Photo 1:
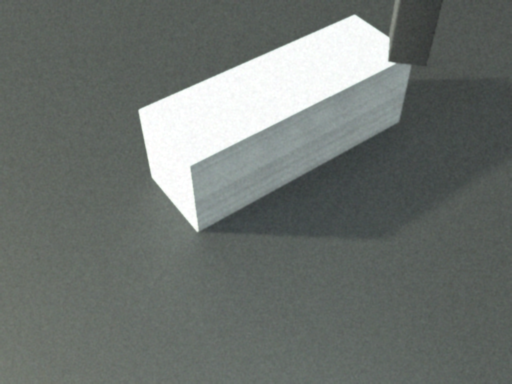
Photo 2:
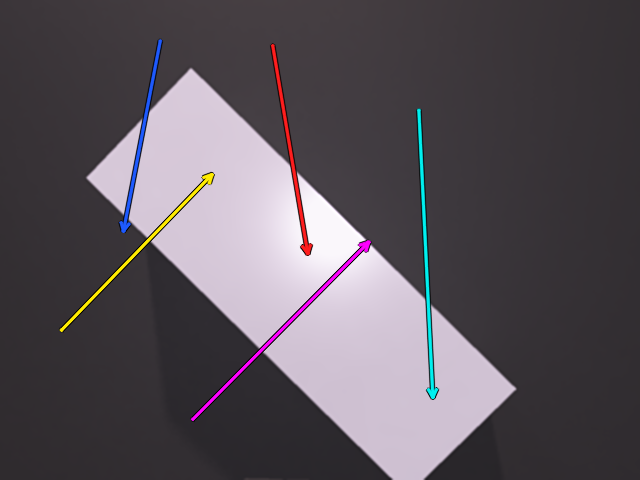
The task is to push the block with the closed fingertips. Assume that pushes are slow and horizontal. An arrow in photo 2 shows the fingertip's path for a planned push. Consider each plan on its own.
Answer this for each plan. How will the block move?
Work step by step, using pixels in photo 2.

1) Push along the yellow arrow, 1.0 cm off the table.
Center of mass: [304, 275]
Path: [61, 330] to [212, 174]
Looking along the push, its line passes 3.8 cm left of the center of mass.
Pushing on the left turns it clockwise.
Answer: It slides, and turns clockwise by about 25° (seen from above).

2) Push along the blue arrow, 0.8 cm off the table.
Center of mass: [304, 275]
Path: [160, 40] to [123, 230]
Looking along the push, its line passes 5.3 cm right of the center of mass.
Pushing on the right turns it counterclockwise.
Answer: It slides, and turns counterclockwise by about 20° (seen from above).

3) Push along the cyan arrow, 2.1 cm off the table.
Center of mass: [304, 275]
Path: [418, 110] to [432, 397]
Looking along the push, its line passes 3.2 cm left of the center of mass.
Pushing on the left turns it clockwise.
Answer: It slides, and turns clockwise by about 20° (seen from above).
